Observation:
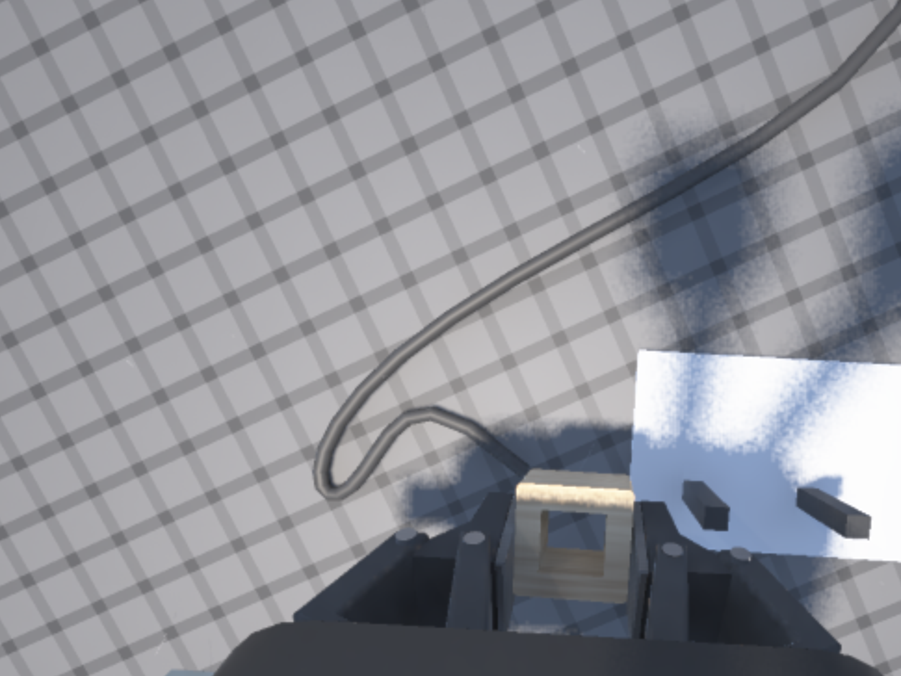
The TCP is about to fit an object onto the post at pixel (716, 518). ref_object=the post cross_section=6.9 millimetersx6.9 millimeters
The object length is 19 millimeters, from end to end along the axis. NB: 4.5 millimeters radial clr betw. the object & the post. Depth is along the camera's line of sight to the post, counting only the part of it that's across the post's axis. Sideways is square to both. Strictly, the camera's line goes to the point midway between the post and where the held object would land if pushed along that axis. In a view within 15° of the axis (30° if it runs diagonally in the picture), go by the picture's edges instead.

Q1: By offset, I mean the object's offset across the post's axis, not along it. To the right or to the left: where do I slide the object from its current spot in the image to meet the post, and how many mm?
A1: To the right, 37.1 mm
